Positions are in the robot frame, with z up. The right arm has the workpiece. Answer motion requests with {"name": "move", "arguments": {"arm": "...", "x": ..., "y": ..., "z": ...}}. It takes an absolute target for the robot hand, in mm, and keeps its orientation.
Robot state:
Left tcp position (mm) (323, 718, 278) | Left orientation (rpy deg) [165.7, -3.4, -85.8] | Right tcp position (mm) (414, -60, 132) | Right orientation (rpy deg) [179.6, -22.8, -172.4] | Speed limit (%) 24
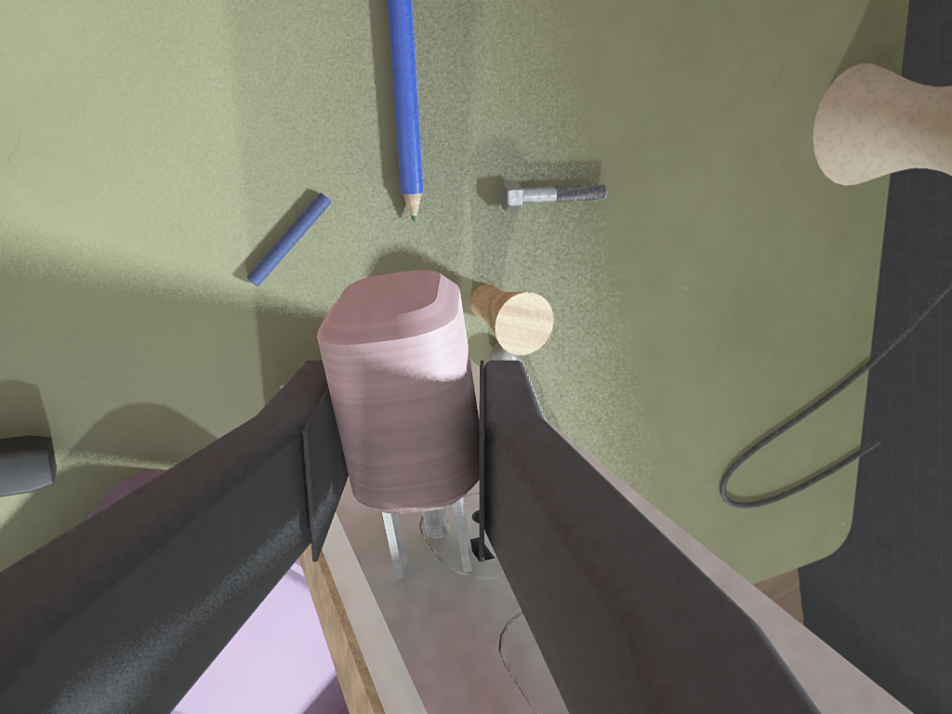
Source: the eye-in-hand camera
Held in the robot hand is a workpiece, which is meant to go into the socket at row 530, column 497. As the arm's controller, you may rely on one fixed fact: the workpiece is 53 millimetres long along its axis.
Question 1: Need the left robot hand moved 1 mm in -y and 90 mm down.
{"name": "move", "arguments": {"arm": "left", "x": 323, "y": 717, "z": 188}}
